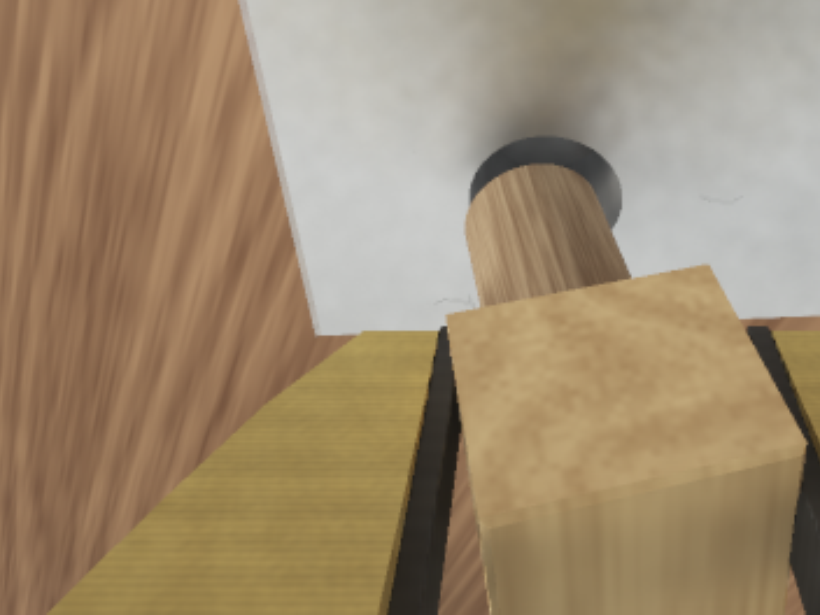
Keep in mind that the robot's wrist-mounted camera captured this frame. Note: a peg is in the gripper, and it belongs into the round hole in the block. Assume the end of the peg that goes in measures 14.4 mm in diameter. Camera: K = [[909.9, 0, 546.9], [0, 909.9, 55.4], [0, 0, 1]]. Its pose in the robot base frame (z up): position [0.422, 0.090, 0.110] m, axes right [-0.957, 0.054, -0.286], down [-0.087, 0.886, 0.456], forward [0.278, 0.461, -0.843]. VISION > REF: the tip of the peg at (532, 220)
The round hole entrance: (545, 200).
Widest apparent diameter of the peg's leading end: 137 px
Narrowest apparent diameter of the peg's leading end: 106 px
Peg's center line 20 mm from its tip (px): (578, 364)
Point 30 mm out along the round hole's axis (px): (545, 424)
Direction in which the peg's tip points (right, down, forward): [-0.21, -0.46, 0.86]
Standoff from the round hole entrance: 5 mm
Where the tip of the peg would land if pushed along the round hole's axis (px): (533, 194)
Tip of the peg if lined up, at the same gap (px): (545, 227)
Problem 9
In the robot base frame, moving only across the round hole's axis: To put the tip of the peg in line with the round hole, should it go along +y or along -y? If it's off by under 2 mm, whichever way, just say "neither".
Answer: neither
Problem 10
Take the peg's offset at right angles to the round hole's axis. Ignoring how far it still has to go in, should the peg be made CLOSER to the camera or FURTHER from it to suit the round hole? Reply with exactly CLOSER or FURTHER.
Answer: FURTHER
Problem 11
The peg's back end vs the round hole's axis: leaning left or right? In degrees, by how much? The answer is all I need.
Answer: 12.2 deg right
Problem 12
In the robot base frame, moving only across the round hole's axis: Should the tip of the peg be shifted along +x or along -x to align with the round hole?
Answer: -x
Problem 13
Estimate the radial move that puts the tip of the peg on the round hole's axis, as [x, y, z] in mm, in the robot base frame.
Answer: [-1.3, 0.9, -0.4]
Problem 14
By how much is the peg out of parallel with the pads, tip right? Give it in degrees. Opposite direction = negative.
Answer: -12.2
